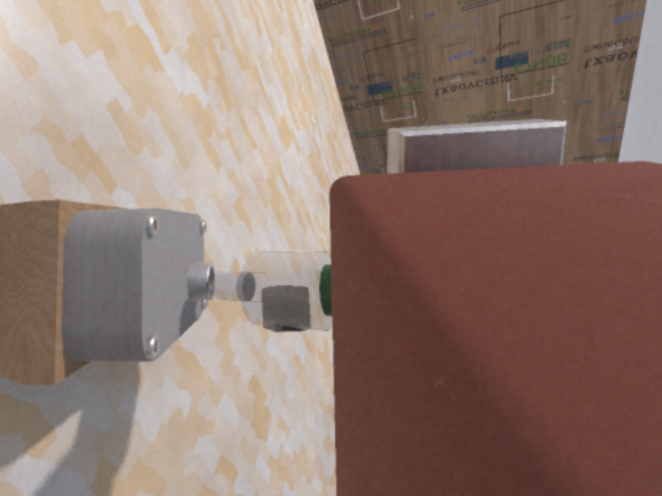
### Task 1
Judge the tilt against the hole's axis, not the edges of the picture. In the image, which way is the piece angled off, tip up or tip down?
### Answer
Tip up

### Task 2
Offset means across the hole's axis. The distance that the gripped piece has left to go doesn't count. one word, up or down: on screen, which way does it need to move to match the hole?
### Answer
up

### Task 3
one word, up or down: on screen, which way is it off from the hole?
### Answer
down

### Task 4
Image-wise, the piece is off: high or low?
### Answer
Low

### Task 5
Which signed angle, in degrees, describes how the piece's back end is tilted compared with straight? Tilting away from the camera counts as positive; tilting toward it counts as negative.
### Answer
-21°

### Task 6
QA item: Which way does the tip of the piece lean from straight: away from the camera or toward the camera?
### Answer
The tip leans 21° away from the camera.
